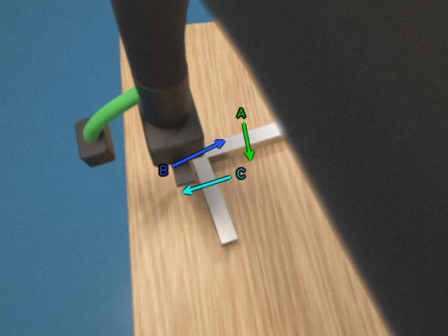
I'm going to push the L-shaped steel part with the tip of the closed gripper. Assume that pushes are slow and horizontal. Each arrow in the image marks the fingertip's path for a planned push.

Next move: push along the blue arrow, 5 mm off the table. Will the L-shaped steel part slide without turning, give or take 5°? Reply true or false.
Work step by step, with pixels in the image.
The push goes from [173, 165] to [223, 141].
In the image, it goes mostly right.
The center of mass is at [234, 165].
The push's line passes above the center of mass.
Pushing right, above the center of mass, turns it clockwise.
Answer: false
